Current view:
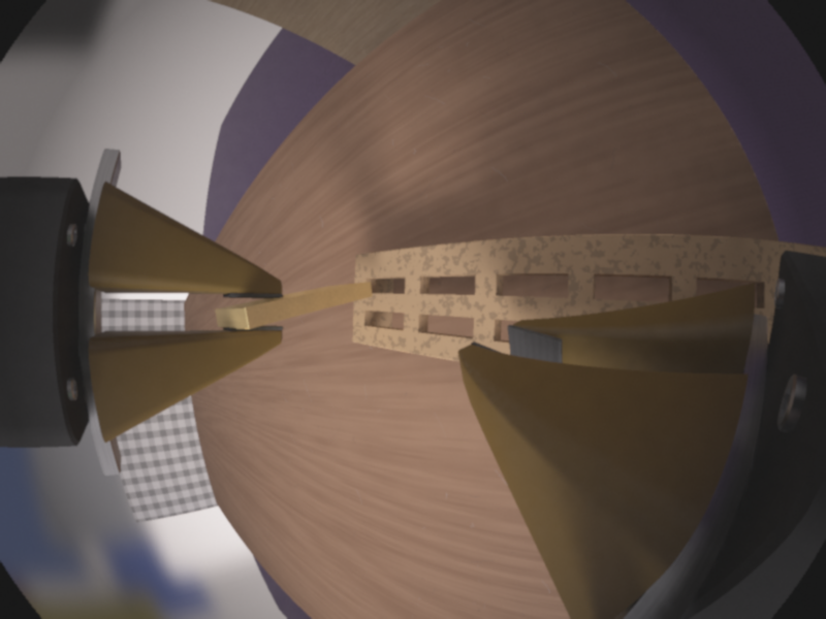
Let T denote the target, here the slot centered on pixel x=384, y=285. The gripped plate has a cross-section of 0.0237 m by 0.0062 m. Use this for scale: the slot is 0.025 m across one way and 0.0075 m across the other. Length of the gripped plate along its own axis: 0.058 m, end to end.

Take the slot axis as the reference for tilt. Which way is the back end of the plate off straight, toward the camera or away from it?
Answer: Toward the camera, by 11°.
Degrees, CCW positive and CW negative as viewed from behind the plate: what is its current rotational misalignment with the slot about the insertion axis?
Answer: 3°
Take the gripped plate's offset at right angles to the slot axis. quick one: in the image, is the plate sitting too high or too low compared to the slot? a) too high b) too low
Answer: b
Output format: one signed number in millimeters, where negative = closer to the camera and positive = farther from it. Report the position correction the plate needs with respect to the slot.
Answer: -8.4
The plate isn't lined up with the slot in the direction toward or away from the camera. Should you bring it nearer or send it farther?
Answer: Nearer
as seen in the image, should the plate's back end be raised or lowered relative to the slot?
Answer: it should be raised.
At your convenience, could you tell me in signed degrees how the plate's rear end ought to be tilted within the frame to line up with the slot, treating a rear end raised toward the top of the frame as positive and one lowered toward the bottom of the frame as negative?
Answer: +10°
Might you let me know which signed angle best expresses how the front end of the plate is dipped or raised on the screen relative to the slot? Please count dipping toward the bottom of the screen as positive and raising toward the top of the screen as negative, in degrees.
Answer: -10°
